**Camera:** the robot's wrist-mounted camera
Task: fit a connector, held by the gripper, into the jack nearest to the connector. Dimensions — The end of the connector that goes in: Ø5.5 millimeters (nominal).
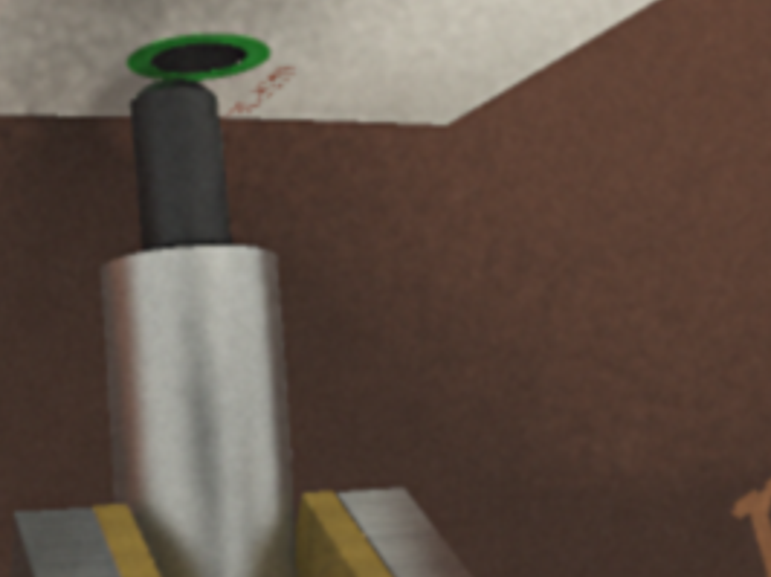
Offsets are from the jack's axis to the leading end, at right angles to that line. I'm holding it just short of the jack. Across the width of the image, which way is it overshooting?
To the left.

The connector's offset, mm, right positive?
-1.8 mm

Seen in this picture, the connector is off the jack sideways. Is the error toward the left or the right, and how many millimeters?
Toward the left, 1.8 mm
